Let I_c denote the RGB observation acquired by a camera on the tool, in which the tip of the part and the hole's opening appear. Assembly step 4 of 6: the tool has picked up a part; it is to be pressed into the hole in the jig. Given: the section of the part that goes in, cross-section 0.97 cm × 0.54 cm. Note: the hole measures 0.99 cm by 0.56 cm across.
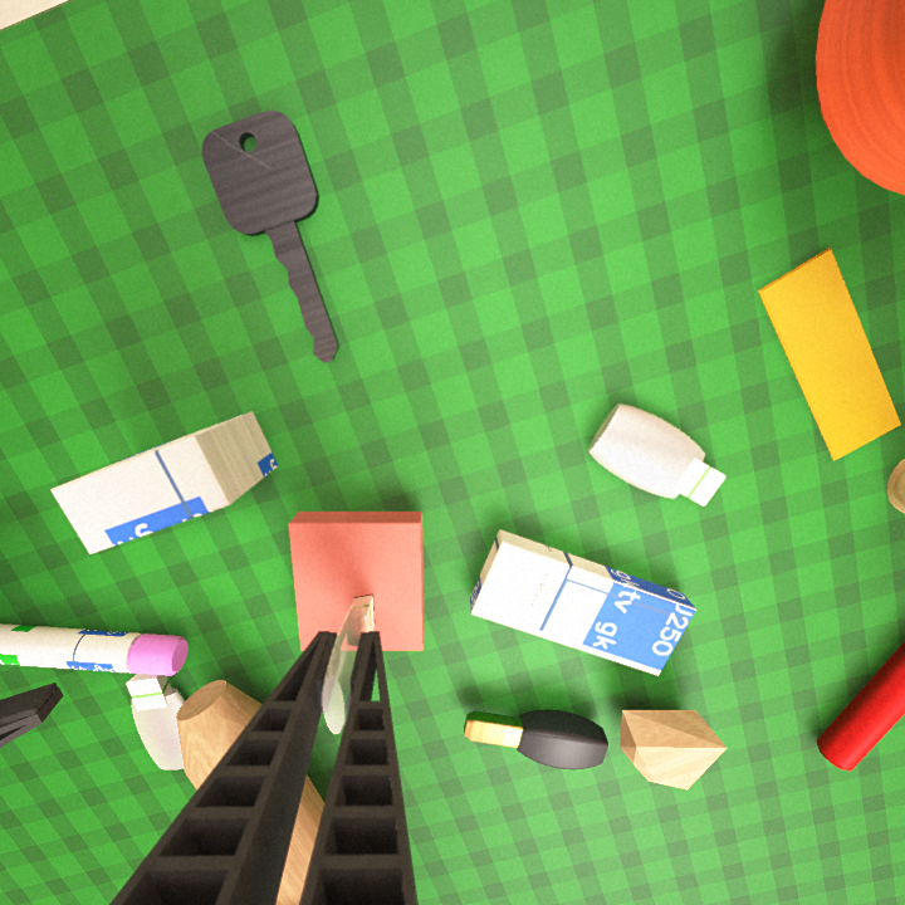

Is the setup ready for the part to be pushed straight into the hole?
Yes. It's lined up and straight, so push it straight in.
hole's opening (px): [364, 609]
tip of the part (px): [364, 609]
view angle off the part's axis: 35°
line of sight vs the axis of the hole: 35°
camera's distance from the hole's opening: 14.3 cm
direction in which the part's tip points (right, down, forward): [0.01, -0.26, 0.97]
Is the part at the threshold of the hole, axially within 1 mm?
yes
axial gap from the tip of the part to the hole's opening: 0.2 mm
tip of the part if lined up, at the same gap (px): [364, 609]
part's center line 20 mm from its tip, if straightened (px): [349, 657]
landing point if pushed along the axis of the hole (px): [364, 609]
